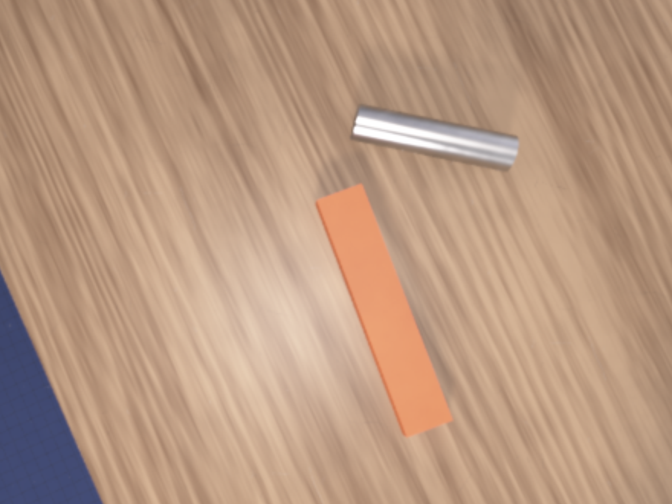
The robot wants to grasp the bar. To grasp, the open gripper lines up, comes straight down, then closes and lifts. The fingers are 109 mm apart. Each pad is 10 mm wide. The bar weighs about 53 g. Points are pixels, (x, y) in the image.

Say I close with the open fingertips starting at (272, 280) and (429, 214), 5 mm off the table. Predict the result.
It's held firmly, and lifts cleanly.
